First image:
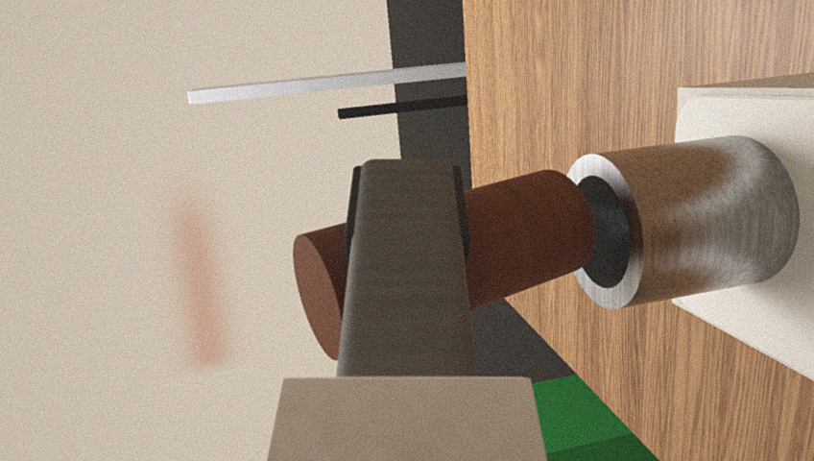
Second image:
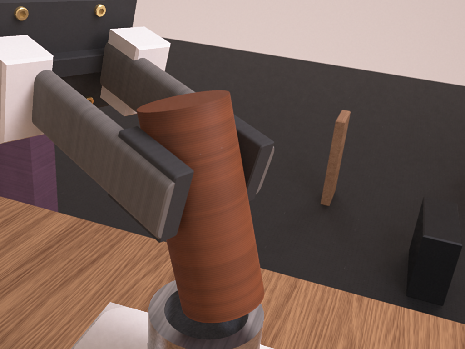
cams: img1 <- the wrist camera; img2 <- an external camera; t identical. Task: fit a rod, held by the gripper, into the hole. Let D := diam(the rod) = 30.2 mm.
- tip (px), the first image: [554, 221]
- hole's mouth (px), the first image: [597, 232]
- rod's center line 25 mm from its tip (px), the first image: [483, 244]
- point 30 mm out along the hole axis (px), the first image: [495, 248]
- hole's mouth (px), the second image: [206, 309]
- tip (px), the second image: [223, 298]
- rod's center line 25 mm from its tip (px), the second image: [210, 235]
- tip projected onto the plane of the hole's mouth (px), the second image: [220, 319]
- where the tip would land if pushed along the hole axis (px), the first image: [585, 216]

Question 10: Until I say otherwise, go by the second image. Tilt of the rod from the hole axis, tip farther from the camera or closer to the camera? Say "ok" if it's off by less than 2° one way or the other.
closer

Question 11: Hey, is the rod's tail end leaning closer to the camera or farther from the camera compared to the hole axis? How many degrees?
7° farther

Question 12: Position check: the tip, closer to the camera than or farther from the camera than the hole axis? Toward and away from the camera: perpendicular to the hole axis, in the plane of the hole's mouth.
closer

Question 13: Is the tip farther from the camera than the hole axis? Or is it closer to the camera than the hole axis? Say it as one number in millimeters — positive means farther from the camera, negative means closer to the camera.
-4.5

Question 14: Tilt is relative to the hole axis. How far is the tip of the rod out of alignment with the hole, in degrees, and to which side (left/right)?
15 degrees, right

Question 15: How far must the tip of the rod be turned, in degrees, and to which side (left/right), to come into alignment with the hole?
15 degrees, left
